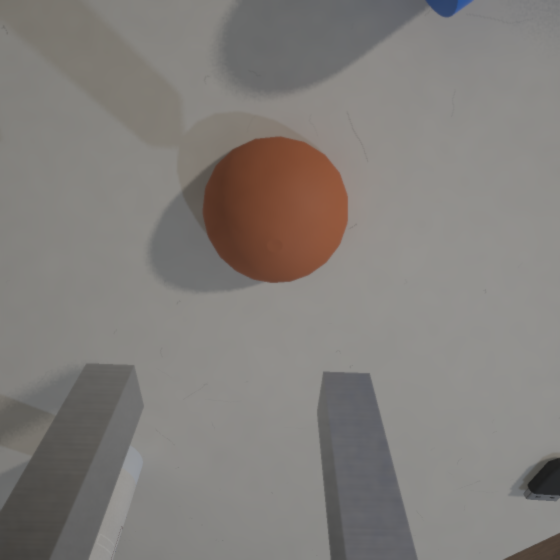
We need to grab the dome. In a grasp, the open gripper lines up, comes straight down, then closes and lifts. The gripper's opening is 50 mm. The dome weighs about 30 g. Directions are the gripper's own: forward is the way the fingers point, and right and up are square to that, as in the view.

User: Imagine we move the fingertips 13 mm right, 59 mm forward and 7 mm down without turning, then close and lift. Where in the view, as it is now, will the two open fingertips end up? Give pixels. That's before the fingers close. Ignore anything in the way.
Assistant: (216, 286) and (336, 290)

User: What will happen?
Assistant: It slips out as the fingers close.

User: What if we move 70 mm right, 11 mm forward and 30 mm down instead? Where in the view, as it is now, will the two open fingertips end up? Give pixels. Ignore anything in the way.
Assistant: (366, 426) and (507, 430)

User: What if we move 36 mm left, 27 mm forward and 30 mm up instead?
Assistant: (28, 238) and (201, 245)

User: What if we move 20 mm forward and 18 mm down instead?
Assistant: (165, 377) and (309, 381)

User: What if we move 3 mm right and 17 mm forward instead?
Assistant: (165, 344) and (324, 350)
